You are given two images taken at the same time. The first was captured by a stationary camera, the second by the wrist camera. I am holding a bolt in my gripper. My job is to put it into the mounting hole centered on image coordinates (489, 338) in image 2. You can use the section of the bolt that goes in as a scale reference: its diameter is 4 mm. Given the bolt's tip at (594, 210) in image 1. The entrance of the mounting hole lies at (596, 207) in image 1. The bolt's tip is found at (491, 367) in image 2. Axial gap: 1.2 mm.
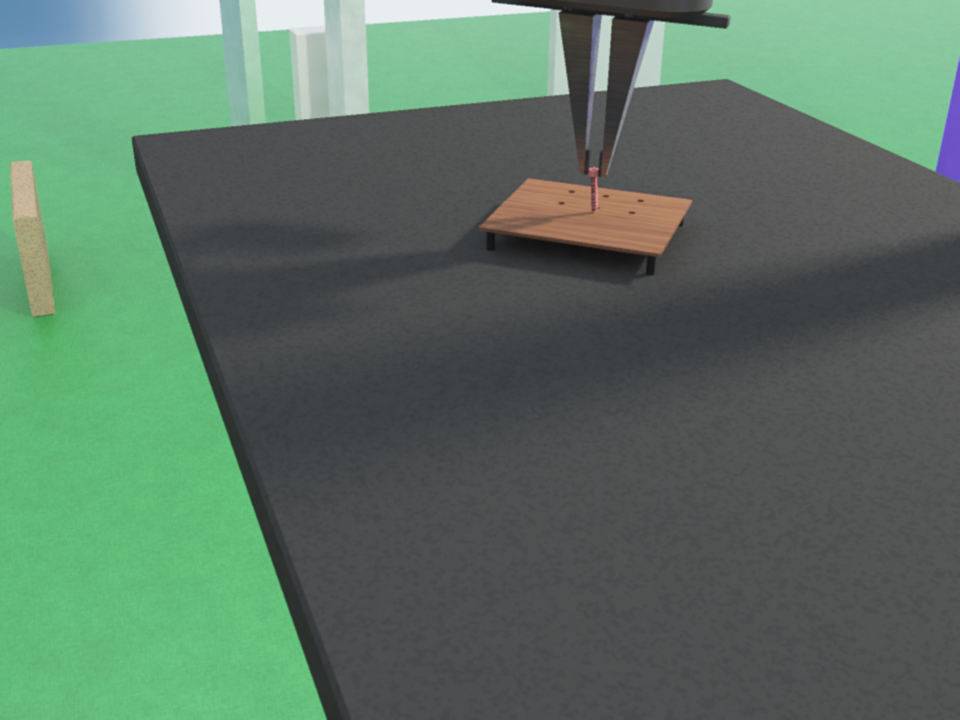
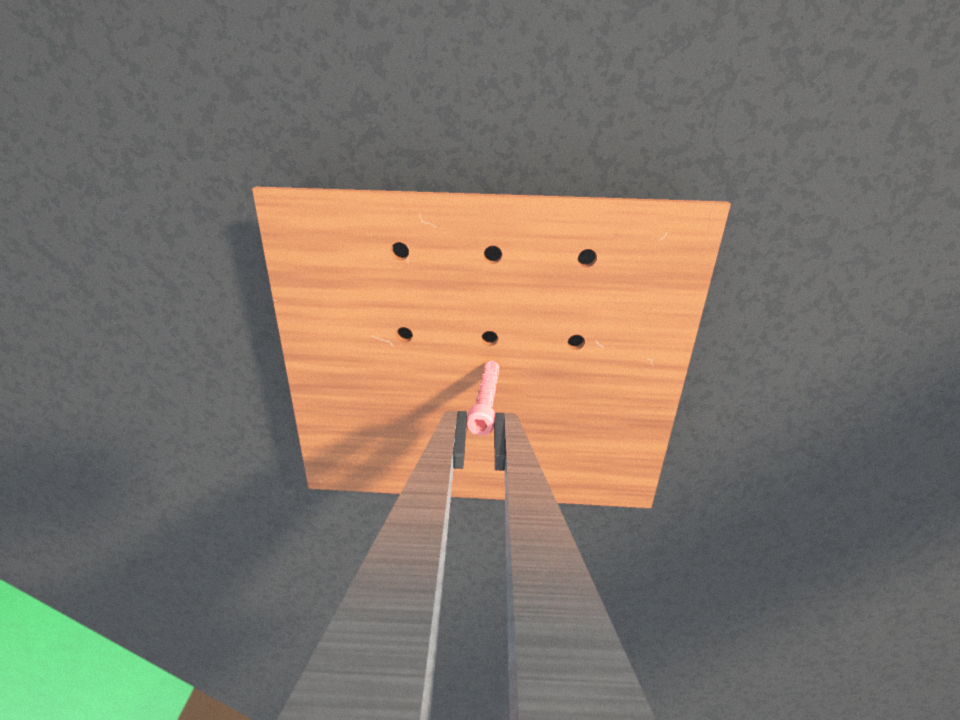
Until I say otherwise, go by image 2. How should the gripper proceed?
Swing the bolt's back end 4° right, pivoting on its leading end. Shift the bolt 1 mm left and 8 mm to the near side. Then guide it straight in.
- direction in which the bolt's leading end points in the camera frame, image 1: [0.06, 0.89, 0.45]
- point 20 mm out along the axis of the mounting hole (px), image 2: (486, 378)
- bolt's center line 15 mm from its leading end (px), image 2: (485, 398)
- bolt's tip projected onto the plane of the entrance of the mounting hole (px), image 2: (492, 365)
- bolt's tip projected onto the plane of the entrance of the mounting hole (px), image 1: (594, 212)
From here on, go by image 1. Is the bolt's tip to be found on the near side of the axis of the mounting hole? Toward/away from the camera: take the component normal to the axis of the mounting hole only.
yes
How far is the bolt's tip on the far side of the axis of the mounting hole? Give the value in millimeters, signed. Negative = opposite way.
-8
